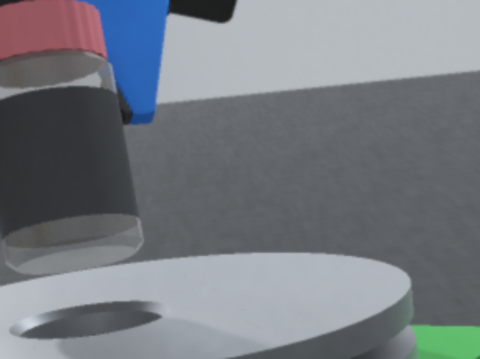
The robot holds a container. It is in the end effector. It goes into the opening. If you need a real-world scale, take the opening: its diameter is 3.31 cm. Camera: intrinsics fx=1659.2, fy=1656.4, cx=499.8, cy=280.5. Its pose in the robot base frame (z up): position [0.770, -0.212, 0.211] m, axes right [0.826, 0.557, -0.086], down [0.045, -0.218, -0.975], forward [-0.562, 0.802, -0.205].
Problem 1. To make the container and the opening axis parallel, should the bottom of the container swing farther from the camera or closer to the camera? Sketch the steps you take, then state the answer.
If it were straight, the container would be seen about 80° from end-on
It's seen about 100° from end-on
Its upper end leans 100 - 80 = 20° farther from the camera, so its bottom points closer to the camera
Answer: farther

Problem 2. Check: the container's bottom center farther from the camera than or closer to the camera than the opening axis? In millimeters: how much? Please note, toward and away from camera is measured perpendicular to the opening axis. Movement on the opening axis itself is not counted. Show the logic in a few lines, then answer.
Bottom at (76, 260), opening at (90, 319)
Gap along the axis ≈ 13.8 mm
Pushed straight in, it lands at (85, 317)
Its miss has a component of 2.3 px farther from the camera
Scale that way ≈ 0.84 px/mm
Offset = 2.3 / 0.84 = 2.7 mm
Answer: farther, 2.7 mm

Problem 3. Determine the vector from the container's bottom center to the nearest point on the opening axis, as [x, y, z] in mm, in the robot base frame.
[2.8, -0.9, 0.0]

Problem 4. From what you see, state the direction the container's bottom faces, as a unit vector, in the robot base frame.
[0.28, -0.20, -0.94]

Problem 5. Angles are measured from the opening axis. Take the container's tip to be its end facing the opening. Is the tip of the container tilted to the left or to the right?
The tip is tilted to the right.

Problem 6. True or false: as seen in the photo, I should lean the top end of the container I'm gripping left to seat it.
False

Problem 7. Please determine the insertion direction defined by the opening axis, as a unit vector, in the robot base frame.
[0.00, 0.00, -1.00]
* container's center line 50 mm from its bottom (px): (41, 56)
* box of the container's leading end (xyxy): [16, 245, 136, 274]
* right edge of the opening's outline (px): (161, 309)
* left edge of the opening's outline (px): (17, 329)
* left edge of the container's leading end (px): (16, 270)
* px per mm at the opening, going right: 4.4
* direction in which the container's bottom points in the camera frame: [0.20, 0.97, -0.12]
